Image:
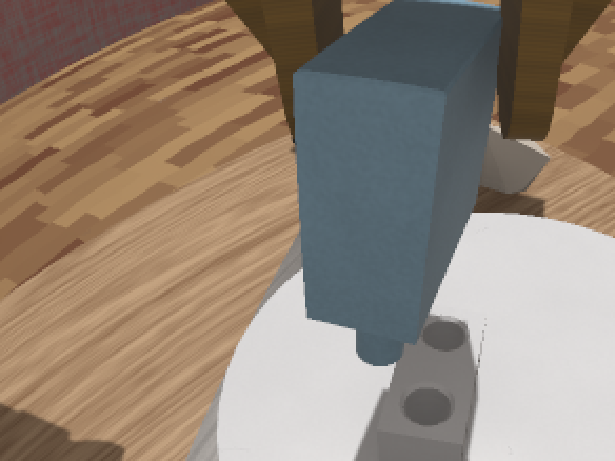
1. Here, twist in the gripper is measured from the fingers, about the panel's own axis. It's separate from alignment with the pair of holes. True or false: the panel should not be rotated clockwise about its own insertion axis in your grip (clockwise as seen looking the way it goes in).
True
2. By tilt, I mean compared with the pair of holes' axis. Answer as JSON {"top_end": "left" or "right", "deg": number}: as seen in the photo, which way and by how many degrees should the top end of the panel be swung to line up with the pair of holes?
{"top_end": "left", "deg": 3}
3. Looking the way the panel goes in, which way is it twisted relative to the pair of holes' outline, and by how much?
Clockwise, 5°
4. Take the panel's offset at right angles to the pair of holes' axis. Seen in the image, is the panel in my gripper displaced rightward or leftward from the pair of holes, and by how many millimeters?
Leftward, 7 mm
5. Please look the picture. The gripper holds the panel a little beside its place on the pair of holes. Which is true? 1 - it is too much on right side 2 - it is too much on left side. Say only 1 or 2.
2
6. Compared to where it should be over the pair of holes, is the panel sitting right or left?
left
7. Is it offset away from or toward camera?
Away
